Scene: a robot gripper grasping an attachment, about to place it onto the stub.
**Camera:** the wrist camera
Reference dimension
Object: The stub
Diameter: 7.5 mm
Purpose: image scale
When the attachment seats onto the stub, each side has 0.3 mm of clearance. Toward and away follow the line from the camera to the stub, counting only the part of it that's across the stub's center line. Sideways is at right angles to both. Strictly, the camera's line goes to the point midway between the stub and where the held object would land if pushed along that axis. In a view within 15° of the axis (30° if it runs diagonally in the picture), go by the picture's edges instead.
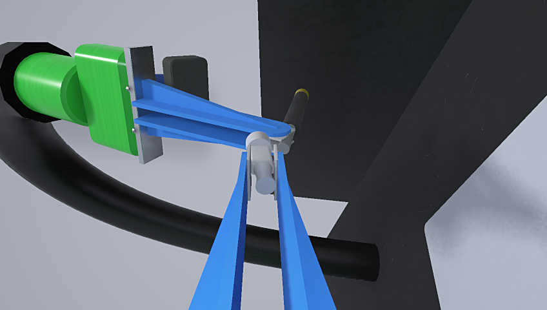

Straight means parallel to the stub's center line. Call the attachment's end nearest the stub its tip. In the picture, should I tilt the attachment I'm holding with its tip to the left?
No
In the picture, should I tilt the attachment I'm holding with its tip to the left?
No
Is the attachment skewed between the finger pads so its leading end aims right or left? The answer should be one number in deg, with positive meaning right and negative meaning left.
-5
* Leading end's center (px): (257, 142)
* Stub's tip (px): (283, 148)
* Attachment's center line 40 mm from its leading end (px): (264, 176)
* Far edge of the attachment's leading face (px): (253, 152)
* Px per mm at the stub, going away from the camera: 1.5
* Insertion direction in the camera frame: [0.18, -0.41, 0.89]
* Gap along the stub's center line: 6.2 mm
